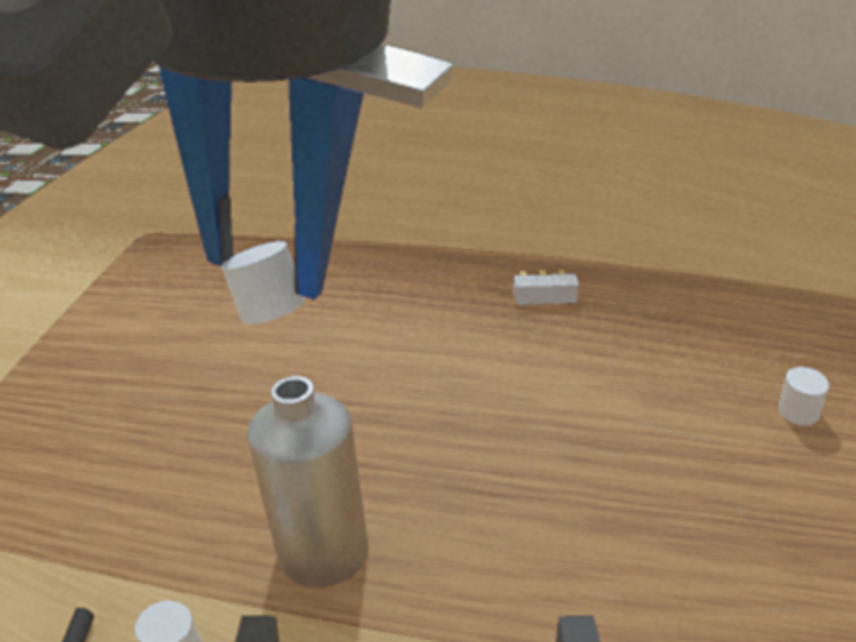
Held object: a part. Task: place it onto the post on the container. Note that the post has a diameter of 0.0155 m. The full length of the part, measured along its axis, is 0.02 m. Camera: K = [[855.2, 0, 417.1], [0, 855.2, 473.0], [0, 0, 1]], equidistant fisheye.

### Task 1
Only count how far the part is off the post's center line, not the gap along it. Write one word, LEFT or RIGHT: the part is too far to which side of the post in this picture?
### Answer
LEFT
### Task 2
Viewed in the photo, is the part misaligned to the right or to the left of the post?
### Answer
Left
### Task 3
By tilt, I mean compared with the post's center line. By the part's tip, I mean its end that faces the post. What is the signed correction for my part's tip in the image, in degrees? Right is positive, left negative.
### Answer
-9°
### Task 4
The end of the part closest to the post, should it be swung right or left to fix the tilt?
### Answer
It should be swung left.
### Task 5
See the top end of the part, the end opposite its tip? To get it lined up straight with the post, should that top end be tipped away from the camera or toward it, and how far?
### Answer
Toward the camera, 16 degrees.
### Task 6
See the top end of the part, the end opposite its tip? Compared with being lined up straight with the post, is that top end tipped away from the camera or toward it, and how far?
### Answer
Away from the camera, 16 degrees.
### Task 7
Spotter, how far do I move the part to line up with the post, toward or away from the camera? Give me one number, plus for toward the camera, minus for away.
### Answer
+2 mm
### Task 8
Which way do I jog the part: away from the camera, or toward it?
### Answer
toward
